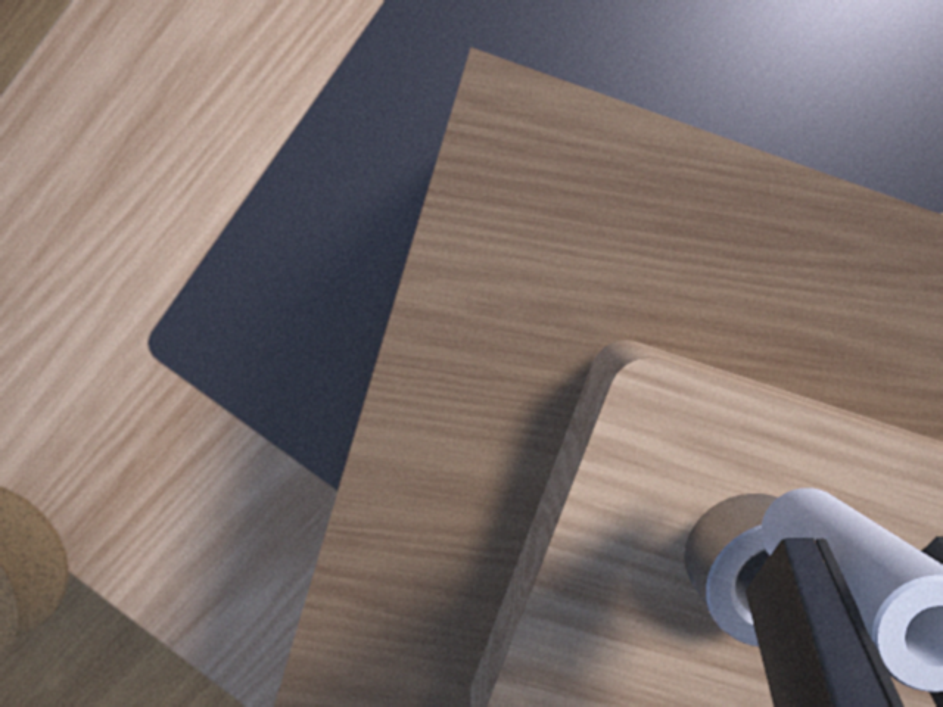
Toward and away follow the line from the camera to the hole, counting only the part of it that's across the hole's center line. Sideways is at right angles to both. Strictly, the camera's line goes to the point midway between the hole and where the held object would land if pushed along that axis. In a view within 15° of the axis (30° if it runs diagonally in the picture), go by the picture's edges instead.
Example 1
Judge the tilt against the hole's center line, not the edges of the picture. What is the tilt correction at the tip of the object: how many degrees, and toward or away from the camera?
6.3° toward the camera
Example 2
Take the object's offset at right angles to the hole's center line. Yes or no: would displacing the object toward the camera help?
No
